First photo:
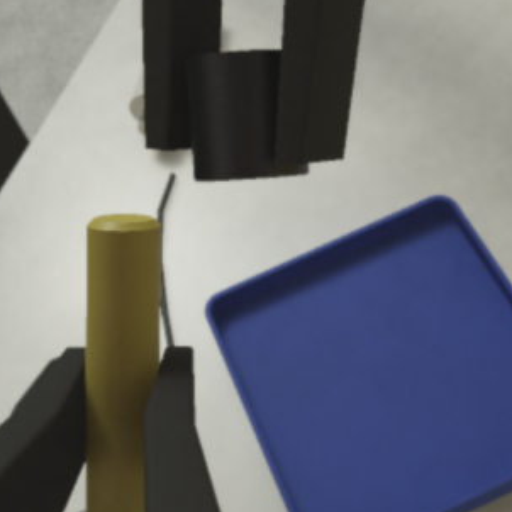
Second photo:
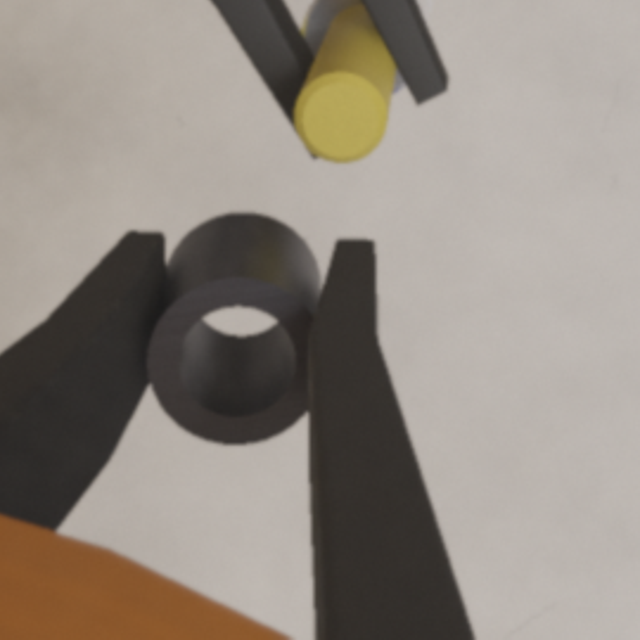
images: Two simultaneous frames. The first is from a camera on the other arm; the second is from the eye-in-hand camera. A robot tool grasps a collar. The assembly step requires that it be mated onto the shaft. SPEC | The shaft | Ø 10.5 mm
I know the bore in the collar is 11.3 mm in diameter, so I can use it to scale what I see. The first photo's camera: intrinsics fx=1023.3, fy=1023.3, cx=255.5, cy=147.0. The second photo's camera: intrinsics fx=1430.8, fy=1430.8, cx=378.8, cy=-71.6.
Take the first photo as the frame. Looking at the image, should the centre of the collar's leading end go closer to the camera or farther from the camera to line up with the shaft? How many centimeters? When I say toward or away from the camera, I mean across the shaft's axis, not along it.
closer, 0.88 cm
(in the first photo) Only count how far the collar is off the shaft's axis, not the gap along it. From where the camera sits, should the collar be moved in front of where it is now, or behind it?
in front
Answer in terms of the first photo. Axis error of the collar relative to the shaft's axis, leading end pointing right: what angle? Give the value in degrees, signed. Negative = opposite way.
+4
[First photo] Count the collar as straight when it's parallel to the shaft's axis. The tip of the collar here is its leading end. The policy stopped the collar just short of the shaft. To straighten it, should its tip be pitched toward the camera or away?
Its tip should be pitched away from the camera.
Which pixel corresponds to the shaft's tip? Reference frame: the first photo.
(123, 217)
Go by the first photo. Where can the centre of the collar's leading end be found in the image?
(251, 178)
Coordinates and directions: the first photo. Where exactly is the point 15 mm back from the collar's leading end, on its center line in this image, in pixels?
(244, 78)
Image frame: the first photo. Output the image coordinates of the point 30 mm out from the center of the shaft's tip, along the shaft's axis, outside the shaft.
(124, 2)
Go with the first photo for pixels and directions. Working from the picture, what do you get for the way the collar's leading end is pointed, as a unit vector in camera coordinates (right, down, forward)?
[0.07, 1.00, -0.01]
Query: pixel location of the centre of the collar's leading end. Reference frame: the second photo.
(242, 286)
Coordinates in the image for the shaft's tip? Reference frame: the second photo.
(340, 120)
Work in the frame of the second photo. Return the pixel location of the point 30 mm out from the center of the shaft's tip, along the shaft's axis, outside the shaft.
(315, 205)
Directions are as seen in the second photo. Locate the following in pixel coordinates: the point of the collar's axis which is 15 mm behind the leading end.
(238, 347)
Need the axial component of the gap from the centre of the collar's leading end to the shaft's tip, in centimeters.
0.48 cm
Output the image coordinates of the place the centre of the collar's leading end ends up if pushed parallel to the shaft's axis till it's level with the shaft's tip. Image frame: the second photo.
(248, 270)
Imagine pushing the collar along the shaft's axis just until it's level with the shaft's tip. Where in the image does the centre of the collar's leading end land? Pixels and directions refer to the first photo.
(251, 209)
